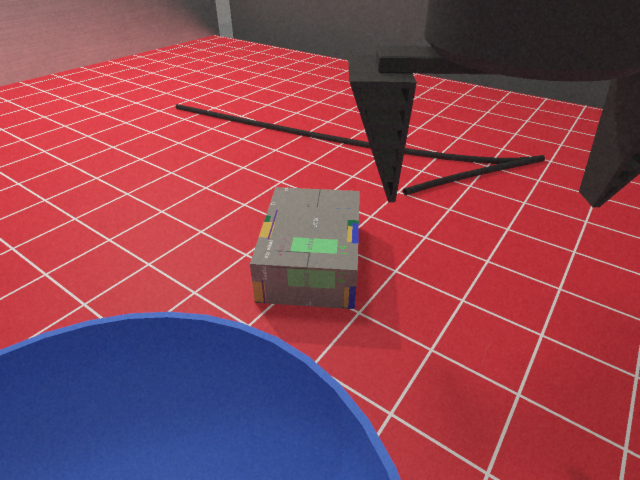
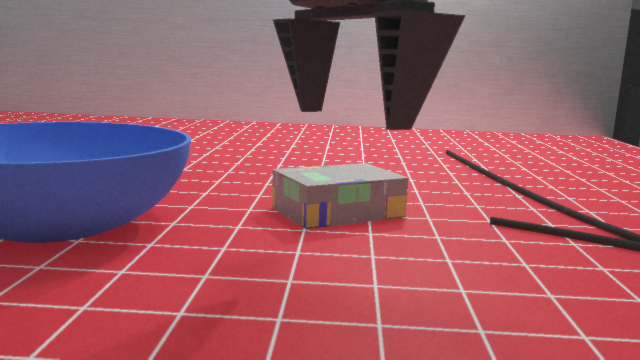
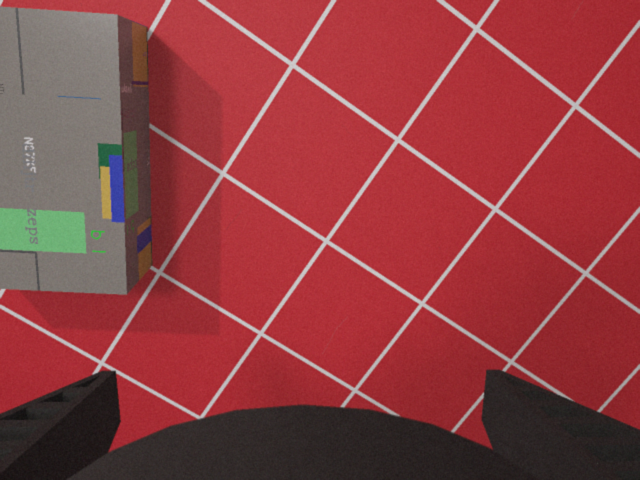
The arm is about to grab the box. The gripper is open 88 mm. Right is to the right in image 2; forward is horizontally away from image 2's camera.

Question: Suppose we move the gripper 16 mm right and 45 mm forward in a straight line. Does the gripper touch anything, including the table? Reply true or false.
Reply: false
